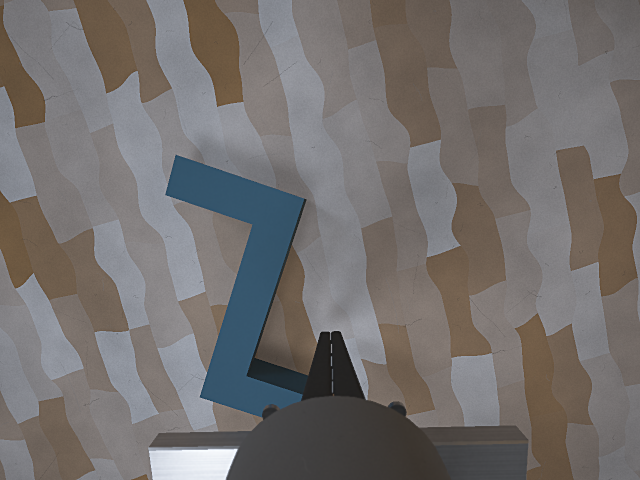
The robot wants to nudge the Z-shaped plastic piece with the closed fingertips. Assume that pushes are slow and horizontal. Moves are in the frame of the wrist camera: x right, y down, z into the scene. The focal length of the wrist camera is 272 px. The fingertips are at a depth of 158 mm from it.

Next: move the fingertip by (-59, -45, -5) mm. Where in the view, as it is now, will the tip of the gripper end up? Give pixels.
(226, 261)

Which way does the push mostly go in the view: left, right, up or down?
left

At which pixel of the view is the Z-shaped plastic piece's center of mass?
(253, 297)

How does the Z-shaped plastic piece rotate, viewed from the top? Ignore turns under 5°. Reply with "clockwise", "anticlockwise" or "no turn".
anticlockwise

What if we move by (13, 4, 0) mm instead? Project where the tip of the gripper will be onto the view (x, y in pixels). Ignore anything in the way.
(353, 345)

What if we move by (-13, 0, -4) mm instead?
(308, 340)

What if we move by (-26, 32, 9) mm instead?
(287, 385)

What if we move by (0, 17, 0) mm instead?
(330, 368)

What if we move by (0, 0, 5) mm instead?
(330, 335)

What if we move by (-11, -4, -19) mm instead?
(310, 343)
